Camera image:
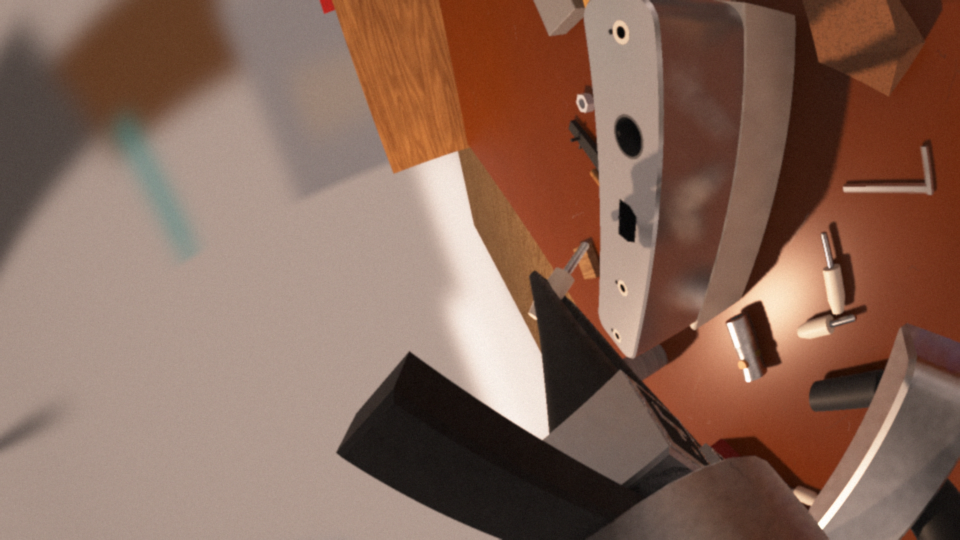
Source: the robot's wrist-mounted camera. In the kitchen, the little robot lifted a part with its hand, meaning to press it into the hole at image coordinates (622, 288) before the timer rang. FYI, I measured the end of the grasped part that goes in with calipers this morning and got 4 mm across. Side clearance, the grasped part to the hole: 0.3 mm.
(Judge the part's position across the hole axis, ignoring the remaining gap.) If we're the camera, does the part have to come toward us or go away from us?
away from us
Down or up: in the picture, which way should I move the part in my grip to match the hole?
down
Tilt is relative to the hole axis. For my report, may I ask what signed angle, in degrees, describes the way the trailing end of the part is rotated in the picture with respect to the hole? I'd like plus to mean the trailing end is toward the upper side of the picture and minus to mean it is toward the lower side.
-31.2°
